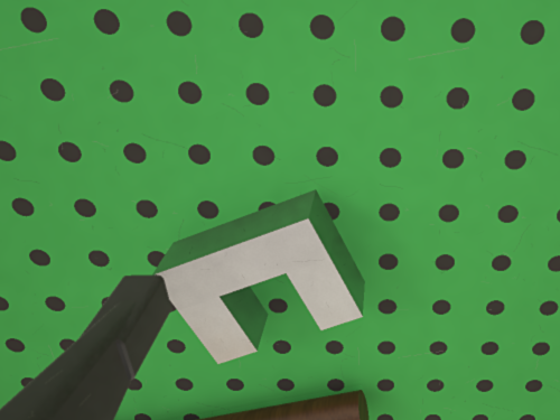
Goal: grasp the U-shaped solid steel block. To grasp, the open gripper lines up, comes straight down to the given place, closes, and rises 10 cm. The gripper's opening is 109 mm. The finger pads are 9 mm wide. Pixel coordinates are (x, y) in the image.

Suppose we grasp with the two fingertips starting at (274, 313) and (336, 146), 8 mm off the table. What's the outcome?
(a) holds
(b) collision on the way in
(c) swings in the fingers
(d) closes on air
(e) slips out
b
